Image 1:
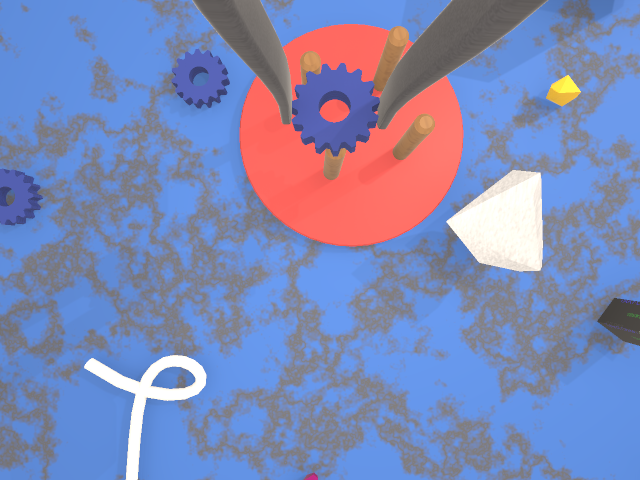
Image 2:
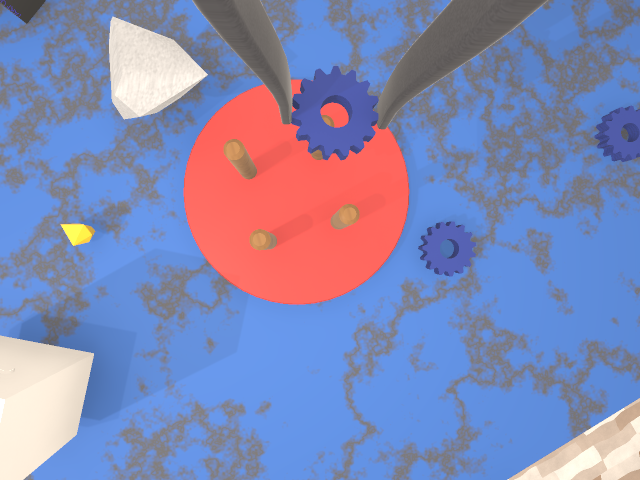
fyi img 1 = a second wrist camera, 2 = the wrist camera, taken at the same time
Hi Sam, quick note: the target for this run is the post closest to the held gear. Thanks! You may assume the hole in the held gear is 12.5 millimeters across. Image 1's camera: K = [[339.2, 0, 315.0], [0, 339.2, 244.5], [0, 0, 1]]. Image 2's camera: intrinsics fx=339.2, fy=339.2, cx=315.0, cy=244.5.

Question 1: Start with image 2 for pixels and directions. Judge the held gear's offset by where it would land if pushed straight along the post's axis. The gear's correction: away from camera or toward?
Away from the camera.
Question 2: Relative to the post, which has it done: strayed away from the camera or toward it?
toward
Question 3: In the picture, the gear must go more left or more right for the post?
More left
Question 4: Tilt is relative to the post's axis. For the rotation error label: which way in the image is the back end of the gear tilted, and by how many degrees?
Right, 3.6°
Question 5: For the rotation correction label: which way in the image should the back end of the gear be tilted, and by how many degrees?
Left, 3.6°
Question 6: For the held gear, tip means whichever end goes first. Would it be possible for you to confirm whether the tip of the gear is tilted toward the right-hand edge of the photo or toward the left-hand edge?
It is tilted toward the left-hand edge.
